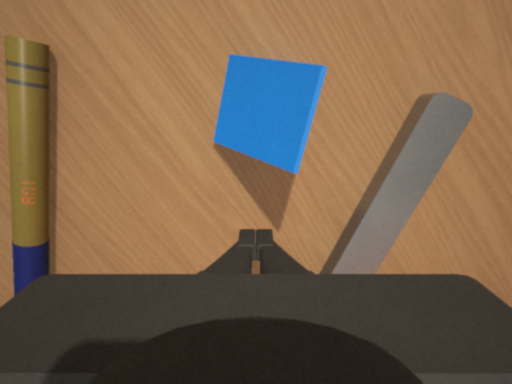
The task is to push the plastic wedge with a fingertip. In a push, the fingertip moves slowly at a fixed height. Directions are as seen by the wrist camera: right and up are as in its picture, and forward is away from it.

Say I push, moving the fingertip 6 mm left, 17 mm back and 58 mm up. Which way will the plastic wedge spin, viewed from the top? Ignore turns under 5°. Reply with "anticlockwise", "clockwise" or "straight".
clockwise

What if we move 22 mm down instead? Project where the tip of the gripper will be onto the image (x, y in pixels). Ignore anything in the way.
(255, 277)

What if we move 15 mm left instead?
(228, 236)
